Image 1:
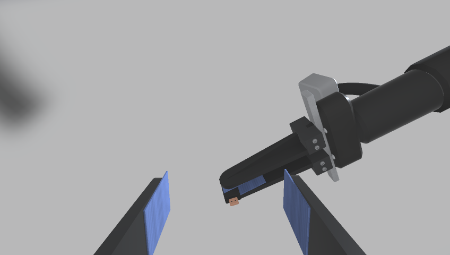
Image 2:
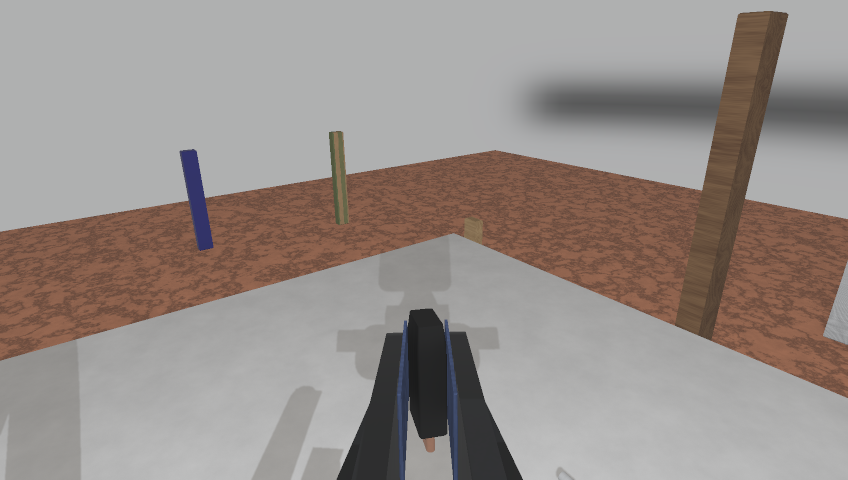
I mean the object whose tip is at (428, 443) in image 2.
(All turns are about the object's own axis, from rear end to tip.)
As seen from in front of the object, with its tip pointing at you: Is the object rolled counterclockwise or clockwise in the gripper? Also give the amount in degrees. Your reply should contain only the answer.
clockwise, 13 deg
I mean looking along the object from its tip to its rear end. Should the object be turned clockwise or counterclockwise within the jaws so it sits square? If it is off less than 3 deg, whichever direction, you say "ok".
counterclockwise
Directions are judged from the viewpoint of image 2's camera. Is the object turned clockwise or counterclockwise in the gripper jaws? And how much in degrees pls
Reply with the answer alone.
counterclockwise, 13 deg
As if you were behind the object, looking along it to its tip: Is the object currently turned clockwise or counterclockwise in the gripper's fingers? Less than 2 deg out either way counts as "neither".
counterclockwise
